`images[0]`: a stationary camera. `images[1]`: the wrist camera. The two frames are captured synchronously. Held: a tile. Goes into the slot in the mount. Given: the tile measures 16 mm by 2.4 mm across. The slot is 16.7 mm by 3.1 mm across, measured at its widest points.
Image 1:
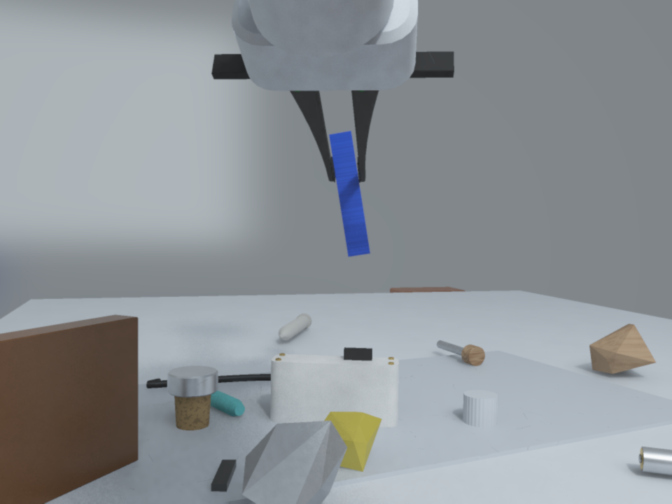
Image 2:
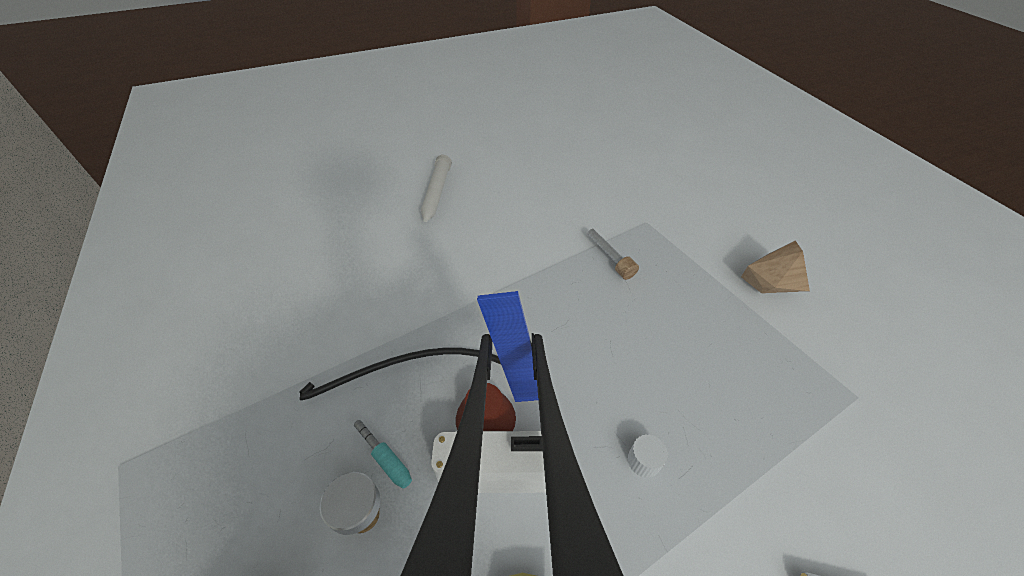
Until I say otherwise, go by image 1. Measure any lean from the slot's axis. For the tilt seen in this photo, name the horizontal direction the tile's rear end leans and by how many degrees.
Left, 9.9°
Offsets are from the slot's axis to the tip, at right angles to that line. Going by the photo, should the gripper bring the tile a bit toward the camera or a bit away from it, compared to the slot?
A bit away from the camera, 4.0 mm.
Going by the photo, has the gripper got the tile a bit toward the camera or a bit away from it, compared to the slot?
A bit toward the camera, 4.0 mm.
